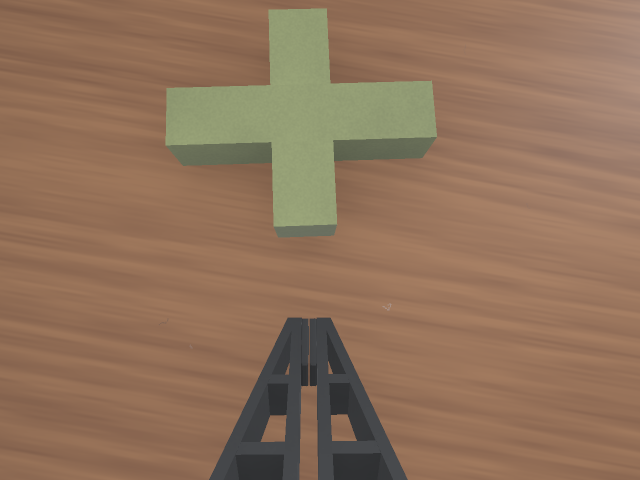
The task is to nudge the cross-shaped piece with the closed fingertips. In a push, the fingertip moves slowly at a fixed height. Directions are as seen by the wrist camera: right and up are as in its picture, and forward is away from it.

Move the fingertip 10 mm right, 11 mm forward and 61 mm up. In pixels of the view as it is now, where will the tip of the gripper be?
(343, 109)

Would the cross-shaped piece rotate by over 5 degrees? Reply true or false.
true
